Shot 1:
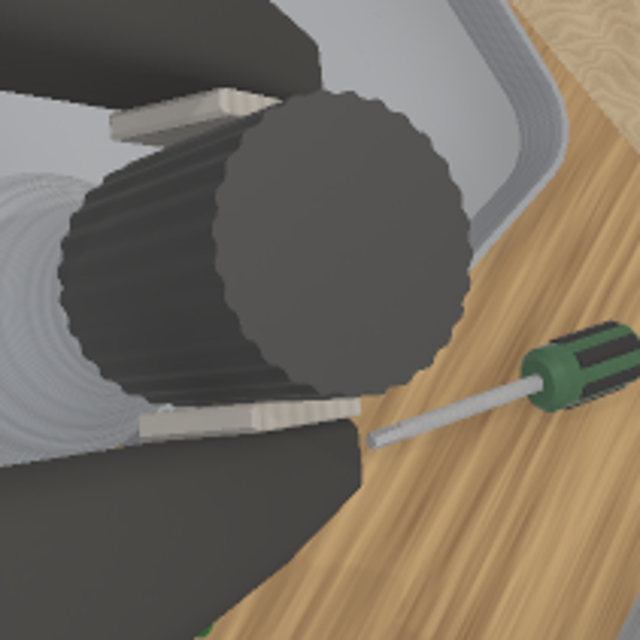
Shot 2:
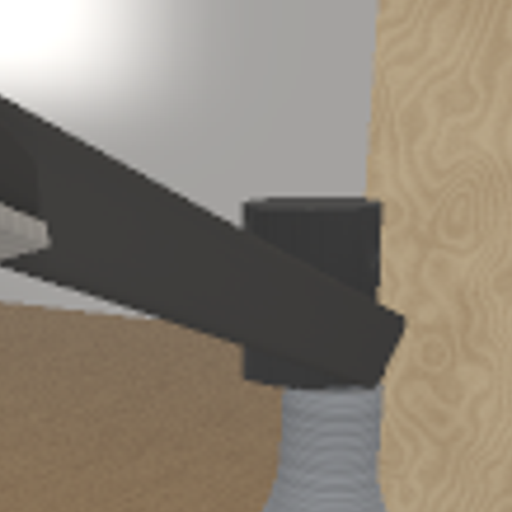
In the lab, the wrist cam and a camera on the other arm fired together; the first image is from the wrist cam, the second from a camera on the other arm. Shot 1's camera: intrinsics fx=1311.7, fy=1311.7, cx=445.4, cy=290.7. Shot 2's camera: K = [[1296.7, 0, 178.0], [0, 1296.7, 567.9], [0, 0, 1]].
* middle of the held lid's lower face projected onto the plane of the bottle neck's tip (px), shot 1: (171, 282)
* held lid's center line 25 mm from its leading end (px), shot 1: (323, 248)
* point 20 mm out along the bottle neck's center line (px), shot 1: (335, 254)
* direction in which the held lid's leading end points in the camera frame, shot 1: [-0.61, 0.09, 0.79]
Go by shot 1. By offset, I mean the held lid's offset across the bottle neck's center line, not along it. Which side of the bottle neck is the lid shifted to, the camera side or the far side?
The camera side, 5 mm.
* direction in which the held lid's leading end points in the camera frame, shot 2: [0.02, 0.93, 0.36]
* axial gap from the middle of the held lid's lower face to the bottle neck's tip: 2 mm
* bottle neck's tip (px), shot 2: (333, 382)
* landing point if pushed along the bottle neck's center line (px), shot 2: (307, 383)
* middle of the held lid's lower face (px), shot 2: (308, 373)
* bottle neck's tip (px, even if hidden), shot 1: (216, 281)
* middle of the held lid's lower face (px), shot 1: (179, 280)
